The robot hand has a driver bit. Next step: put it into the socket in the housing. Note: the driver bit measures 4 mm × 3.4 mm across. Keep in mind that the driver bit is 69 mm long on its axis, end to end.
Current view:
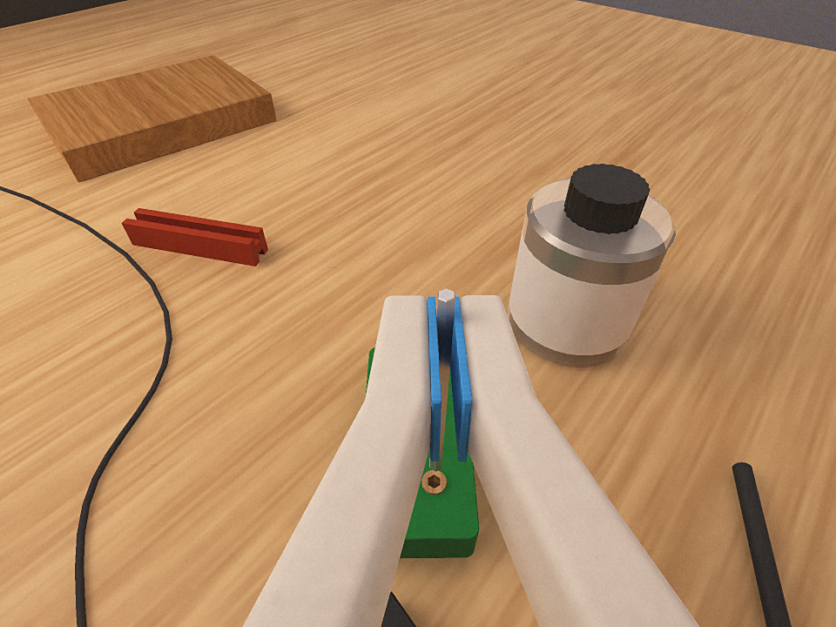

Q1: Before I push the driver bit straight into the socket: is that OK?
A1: Yes. It's lined up and straight, so guide it straight in.
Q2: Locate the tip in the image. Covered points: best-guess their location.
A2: (435, 465)
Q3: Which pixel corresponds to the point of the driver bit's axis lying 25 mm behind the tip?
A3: (438, 419)
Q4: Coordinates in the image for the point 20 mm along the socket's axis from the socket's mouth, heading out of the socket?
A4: (436, 448)
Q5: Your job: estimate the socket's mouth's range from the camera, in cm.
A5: 16.2 cm
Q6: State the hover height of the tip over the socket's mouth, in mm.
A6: 10.0
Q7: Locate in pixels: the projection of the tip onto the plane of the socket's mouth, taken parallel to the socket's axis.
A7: (434, 481)
